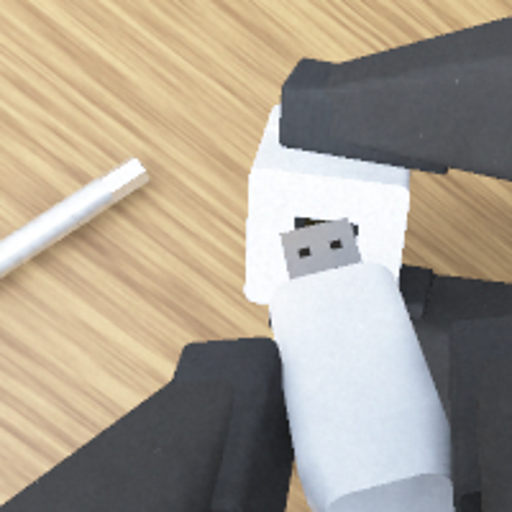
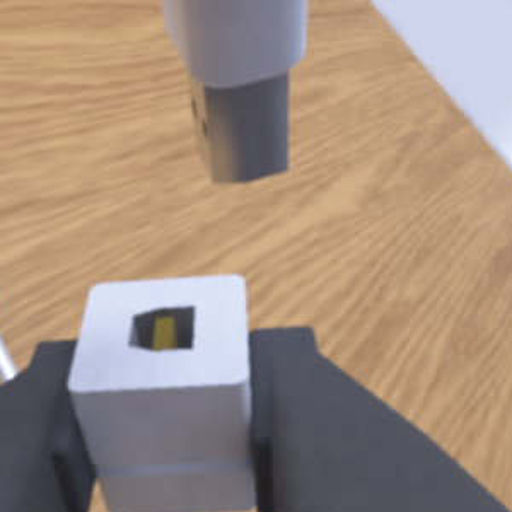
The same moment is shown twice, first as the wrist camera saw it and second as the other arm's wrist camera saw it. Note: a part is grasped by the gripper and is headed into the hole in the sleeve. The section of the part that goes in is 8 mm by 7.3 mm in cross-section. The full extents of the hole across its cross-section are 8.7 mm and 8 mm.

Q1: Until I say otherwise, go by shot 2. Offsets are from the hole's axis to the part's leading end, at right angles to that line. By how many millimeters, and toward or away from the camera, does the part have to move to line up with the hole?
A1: 1.3 mm away from the camera.
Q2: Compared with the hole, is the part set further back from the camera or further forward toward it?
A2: Further forward
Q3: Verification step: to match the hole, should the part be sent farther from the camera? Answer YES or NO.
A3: YES
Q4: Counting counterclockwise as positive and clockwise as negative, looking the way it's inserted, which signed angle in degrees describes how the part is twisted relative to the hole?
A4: 17°
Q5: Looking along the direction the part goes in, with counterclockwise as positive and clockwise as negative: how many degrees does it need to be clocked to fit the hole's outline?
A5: -17°
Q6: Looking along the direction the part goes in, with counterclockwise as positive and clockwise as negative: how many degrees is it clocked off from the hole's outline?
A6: 17°
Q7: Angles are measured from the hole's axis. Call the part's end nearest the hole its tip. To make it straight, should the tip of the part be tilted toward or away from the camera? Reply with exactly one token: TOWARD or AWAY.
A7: TOWARD
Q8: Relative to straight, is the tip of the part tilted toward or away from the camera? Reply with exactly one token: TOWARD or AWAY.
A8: AWAY
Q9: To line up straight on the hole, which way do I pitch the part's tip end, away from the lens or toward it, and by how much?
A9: Toward the lens, 13°
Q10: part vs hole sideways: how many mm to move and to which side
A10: 10.6 mm, left
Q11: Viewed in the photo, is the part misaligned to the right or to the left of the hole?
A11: Right
